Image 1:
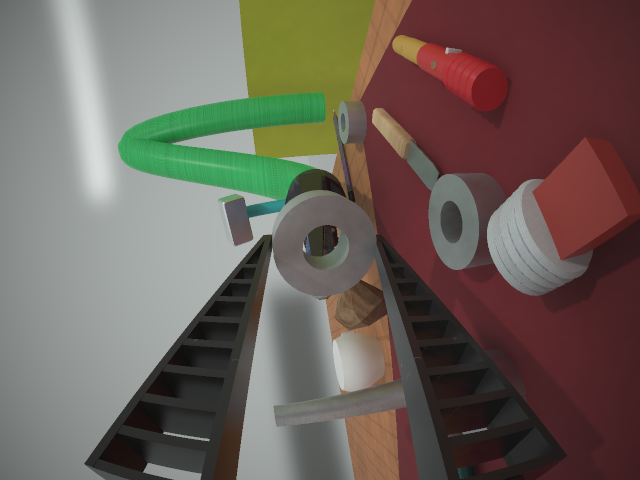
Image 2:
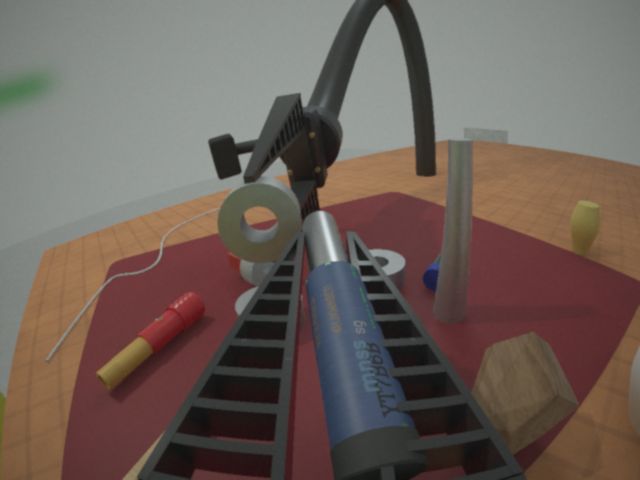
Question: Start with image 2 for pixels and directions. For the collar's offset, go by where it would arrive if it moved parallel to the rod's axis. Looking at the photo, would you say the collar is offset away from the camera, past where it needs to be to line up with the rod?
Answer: Yes
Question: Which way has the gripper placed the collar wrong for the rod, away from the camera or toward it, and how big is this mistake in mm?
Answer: Away from the camera, 3 mm.
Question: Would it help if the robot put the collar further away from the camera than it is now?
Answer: No
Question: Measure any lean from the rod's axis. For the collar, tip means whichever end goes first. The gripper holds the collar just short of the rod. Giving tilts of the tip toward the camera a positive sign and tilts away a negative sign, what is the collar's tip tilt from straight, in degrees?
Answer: +9°
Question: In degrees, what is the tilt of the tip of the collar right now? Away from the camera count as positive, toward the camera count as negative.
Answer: -9°
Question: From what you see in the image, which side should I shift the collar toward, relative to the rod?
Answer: The right
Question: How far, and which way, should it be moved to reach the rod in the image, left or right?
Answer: 33 mm right
